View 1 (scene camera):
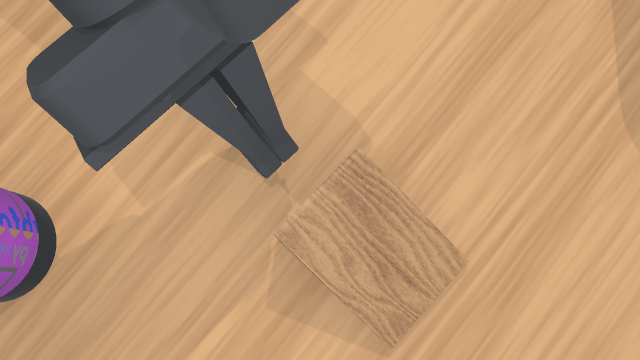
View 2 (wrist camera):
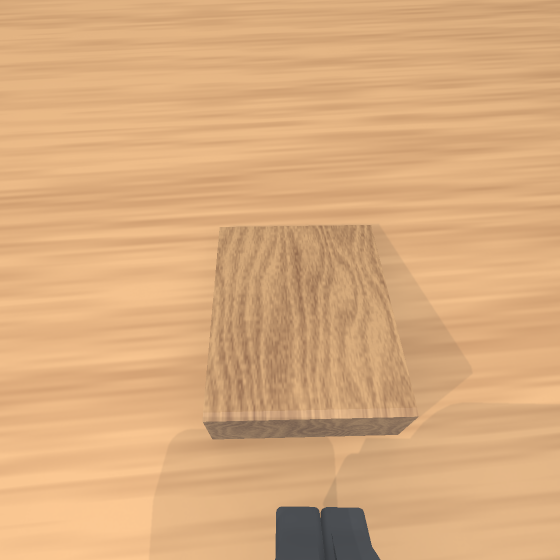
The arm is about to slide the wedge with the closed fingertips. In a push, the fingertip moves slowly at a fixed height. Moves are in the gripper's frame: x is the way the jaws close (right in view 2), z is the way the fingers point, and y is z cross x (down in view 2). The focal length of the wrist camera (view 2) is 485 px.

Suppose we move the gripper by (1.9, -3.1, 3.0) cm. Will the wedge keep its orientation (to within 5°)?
No.
